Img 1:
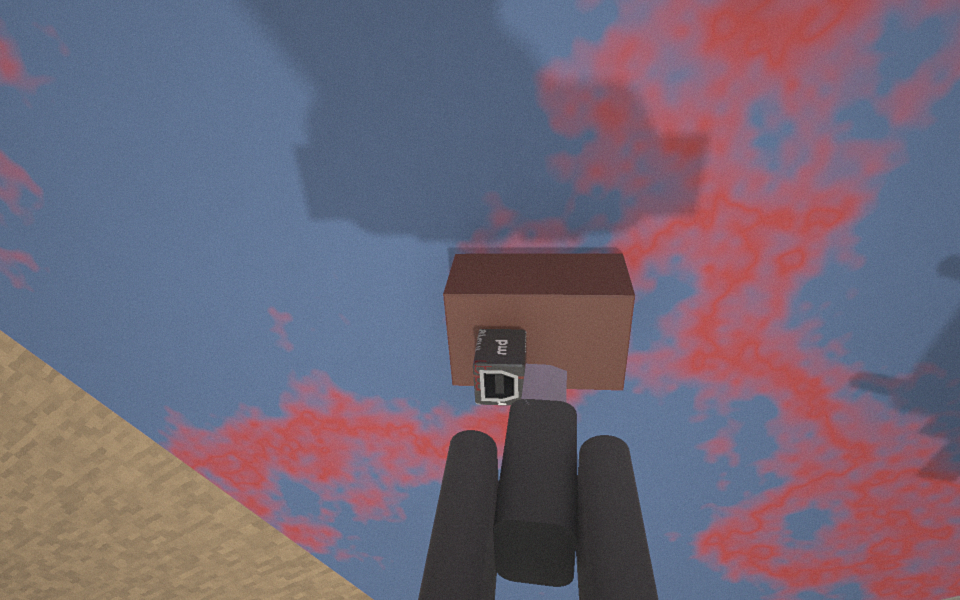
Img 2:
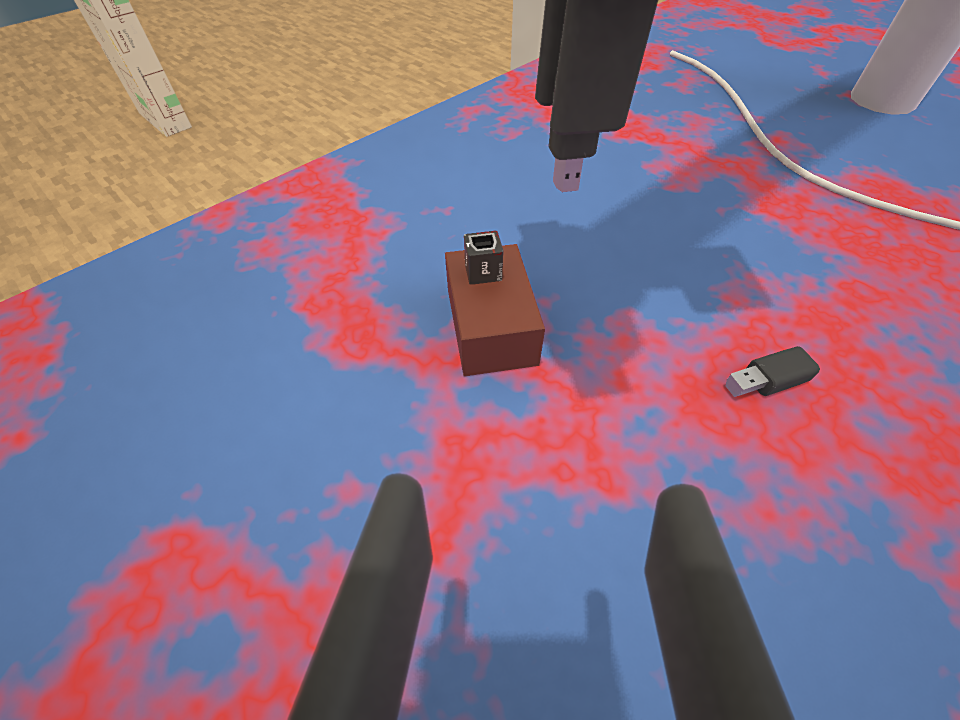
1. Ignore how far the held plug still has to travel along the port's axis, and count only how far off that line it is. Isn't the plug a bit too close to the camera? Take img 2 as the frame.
Yes
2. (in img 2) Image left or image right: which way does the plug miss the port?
Image right
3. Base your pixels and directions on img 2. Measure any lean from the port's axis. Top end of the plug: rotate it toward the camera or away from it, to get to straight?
Toward
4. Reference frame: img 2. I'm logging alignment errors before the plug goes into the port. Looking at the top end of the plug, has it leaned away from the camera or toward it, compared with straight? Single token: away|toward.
away
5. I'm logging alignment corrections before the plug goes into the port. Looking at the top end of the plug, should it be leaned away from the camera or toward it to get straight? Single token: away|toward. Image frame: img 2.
toward
